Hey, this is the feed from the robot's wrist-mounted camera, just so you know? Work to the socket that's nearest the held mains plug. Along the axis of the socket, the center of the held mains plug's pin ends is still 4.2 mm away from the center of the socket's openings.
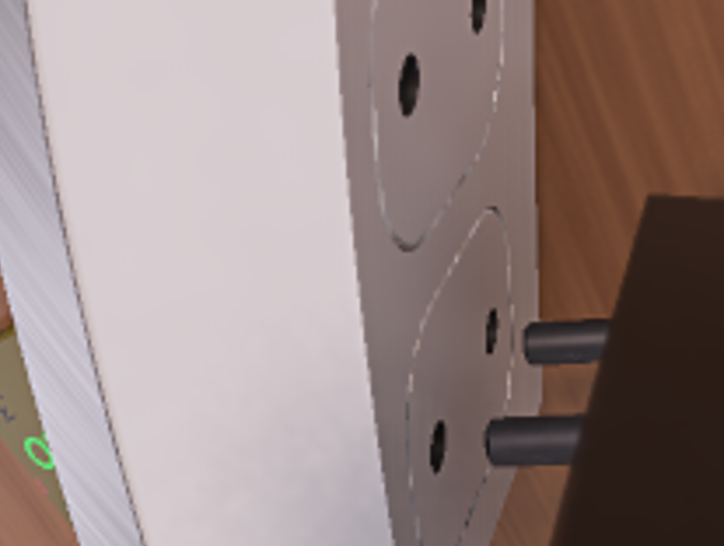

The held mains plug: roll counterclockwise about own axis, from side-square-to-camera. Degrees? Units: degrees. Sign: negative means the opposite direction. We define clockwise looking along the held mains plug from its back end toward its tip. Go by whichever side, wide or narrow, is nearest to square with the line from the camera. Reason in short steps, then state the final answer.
Across its tip, its midline runs from (505, 370) to (512, 409)
Square to the camera, that would run from (507, 368) to (510, 412)
So it's rolled about 28° counterclockwise
Final answer: 28
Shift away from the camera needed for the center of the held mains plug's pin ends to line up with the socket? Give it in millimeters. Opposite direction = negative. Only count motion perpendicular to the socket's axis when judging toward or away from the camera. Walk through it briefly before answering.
Tip at (509, 390), socket at (466, 385)
Gap along the axis ≈ 4.2 mm
Pushed straight in, it lands at (466, 385)
Its miss has a component of 0.0 px farther from the camera
Scale that way ≈ 2.7 px/mm
Offset = 0.0 / 2.7 = 0.0 mm
Final answer: 0.0
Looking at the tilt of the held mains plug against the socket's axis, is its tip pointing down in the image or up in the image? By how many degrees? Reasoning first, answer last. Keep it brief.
Tip at (509, 390)
10 mm back along its center line: (613, 385)
If it were straight, that would be at (613, 401)
The difference has a component of 16.7 px up in the image
At about 10.81 px/mm, that's 16.7 / 10.81 = 1.5 mm
Its back end leans asin(1.5 / 10) = 9° that way, so its tip points down in the image
Final answer: 9 degrees down
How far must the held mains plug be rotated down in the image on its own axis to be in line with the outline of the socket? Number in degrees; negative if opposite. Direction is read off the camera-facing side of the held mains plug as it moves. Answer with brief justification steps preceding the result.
Across its tip, its midline runs from (505, 370) to (512, 409)
Matched to the socket, that would run from (505, 372) to (513, 408)
So it's rolled about 6° up in the image
Final answer: 6
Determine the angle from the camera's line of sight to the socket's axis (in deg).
75
